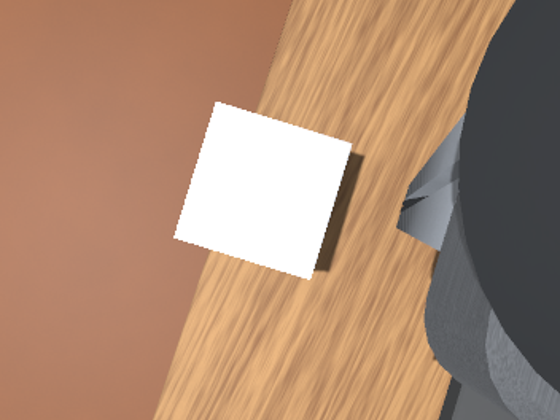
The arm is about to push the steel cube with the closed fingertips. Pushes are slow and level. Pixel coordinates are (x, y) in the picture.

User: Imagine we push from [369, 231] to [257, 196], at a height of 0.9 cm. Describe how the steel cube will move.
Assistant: It slides along with almost no turn.
